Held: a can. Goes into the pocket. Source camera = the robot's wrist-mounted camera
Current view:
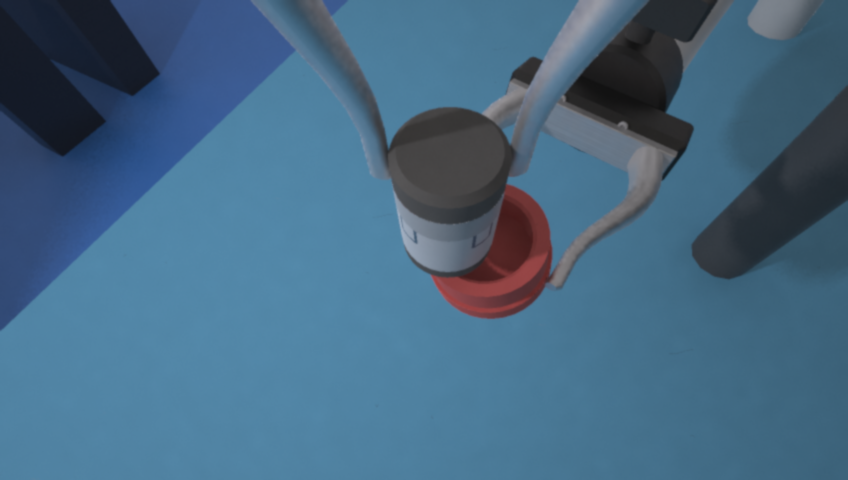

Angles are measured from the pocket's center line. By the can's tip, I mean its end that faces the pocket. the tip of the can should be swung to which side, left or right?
right

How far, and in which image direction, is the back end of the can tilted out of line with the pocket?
10° to the right

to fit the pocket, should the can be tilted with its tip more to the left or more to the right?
right

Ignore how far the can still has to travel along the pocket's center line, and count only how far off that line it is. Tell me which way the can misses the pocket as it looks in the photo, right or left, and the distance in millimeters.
Left, 12.6 millimeters

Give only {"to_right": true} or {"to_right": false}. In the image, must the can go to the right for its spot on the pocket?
{"to_right": true}
